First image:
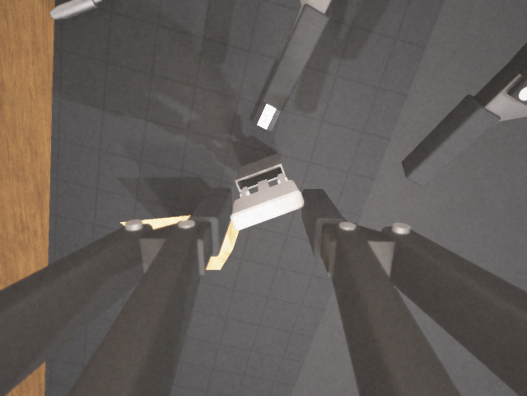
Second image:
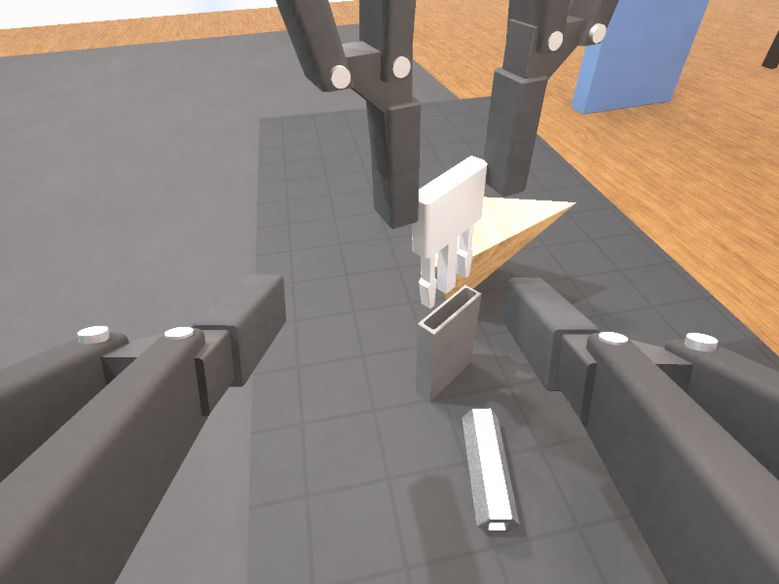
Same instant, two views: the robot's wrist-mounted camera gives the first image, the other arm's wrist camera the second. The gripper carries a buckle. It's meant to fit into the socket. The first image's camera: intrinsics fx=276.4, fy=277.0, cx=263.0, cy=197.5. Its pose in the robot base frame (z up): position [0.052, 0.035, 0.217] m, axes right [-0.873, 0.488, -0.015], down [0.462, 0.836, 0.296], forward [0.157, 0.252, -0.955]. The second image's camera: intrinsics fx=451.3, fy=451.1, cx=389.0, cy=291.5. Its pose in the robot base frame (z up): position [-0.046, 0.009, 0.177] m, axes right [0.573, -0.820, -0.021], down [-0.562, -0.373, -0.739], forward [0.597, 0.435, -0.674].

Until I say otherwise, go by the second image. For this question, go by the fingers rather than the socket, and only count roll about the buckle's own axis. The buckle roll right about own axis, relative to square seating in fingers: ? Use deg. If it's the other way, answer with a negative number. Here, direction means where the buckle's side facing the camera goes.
21
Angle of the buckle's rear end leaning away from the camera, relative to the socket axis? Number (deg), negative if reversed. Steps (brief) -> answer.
Leading end at (445, 288)
30 mm back along its center line: (448, 226)
If it were straight, that would be at (451, 224)
The difference has a component of 2.0 px towards the camera
At about 1.61 px/mm, that's 2.0 / 1.61 = 1.2 mm
Its rear end leans asin(1.2 / 30) = 2° that way, so its leading end points away from the camera
=> -2
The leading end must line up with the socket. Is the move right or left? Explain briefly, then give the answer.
Leading end at (445, 288), socket at (450, 307)
Gap along the axis ≈ 10.8 mm
Pushed straight in, it lands at (444, 307)
Its miss has a component of 6.3 px left
Scale that way ≈ 2.45 px/mm
Offset = 6.3 / 2.45 = 2.6 mm
=> Right
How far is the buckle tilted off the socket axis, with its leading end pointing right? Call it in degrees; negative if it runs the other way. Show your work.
Leading end at (445, 288)
30 mm back along its center line: (448, 226)
If it were straight, that would be at (451, 224)
The difference has a component of 2.6 px left
At about 2.88 px/mm, that's 2.6 / 2.88 = 0.9 mm
Its rear end leans asin(0.9 / 30) = 2° that way, so its leading end points right
=> 2
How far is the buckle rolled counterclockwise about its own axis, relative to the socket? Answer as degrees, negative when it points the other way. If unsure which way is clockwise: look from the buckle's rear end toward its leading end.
0
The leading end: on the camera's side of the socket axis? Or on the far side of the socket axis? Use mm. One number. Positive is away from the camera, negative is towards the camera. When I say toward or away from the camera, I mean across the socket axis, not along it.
-0.5
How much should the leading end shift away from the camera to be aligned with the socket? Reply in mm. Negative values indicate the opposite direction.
0.5
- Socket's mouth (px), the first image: (260, 178)
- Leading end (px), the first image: (263, 184)
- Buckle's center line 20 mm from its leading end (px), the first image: (264, 193)
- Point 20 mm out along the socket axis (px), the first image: (259, 186)
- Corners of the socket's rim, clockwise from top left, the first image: (236, 181), (280, 165), (283, 174), (240, 190)
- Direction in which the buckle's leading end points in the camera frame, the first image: [-0.03, -0.28, 0.96]
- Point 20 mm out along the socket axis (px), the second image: (454, 270)
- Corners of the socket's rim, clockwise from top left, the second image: (422, 323), (465, 287), (477, 293), (433, 330)
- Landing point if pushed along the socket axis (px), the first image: (263, 179)
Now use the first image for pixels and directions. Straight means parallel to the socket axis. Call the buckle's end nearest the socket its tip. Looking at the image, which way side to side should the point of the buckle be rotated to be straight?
Right
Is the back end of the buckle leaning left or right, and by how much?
Right, 3°
